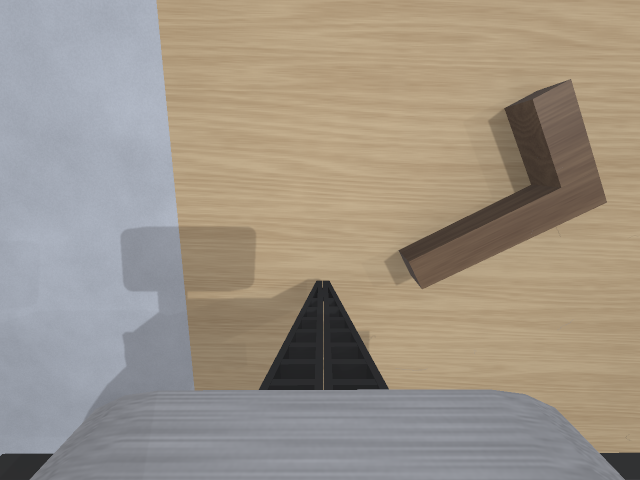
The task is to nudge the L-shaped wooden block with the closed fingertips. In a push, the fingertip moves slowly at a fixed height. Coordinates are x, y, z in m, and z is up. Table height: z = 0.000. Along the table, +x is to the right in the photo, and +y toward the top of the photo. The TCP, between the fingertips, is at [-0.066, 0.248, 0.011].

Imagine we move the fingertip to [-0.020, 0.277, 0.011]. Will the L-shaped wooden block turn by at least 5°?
No.
